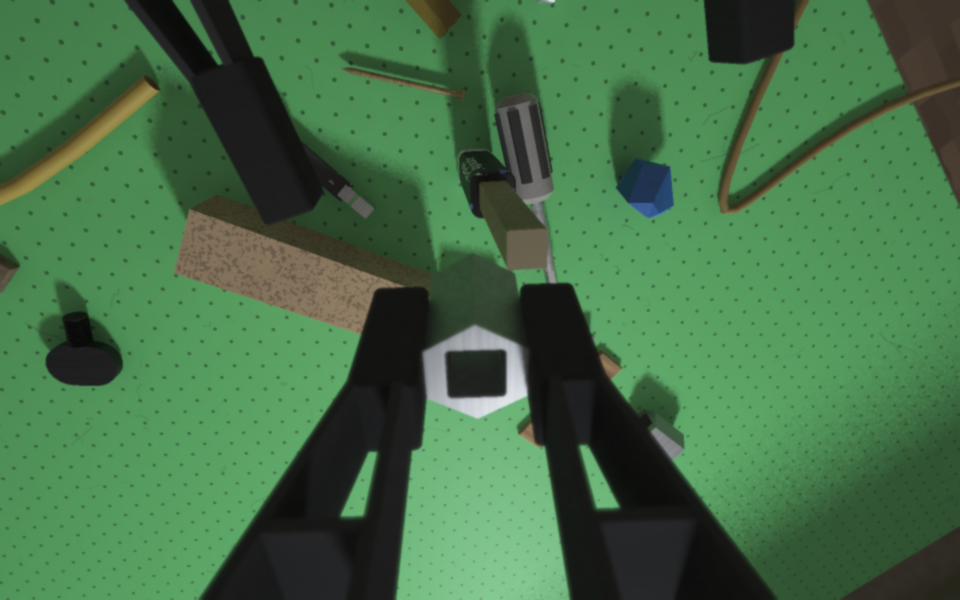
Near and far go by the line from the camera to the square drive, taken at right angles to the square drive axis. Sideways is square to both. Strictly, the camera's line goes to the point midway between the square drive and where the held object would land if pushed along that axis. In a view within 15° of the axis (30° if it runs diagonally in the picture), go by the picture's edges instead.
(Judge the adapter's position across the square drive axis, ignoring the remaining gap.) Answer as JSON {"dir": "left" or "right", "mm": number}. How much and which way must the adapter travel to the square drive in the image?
{"dir": "right", "mm": 14.4}
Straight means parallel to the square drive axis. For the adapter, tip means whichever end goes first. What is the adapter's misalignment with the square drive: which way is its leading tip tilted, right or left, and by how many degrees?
Right, 7.1 degrees
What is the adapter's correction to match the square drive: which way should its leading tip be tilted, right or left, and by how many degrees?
Left, 7.1 degrees
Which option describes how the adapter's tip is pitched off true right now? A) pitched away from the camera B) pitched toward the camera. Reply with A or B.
B
